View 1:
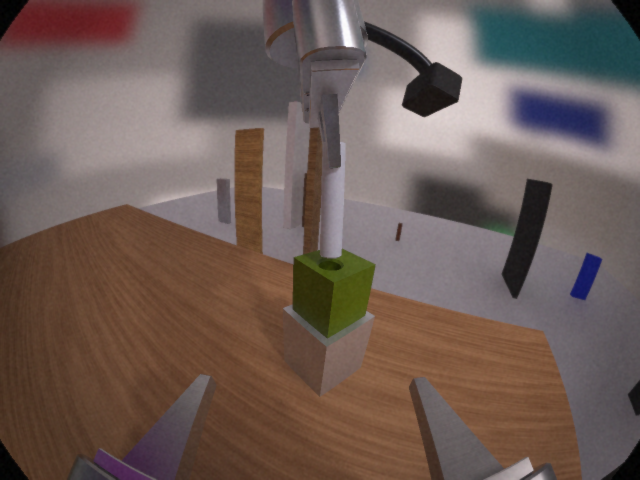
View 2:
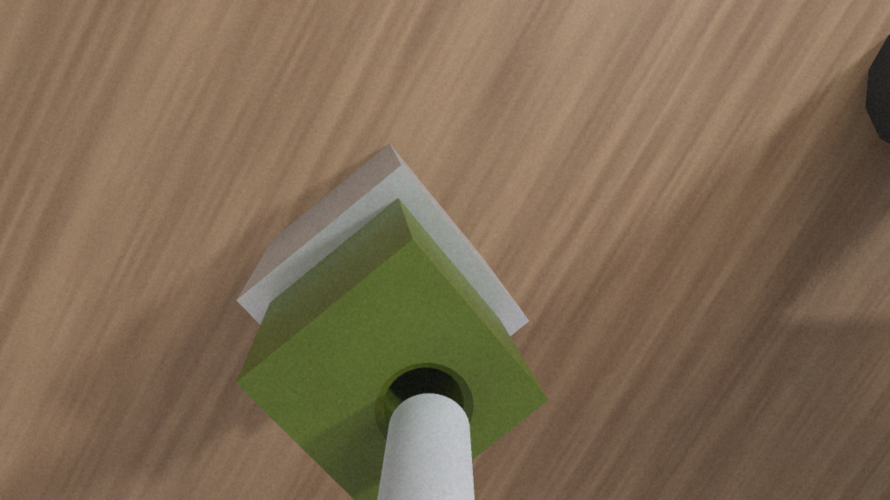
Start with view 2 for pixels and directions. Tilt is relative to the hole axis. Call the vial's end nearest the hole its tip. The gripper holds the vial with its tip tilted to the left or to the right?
The tip is tilted to the right.

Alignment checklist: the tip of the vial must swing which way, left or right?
left

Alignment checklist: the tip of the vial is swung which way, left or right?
right
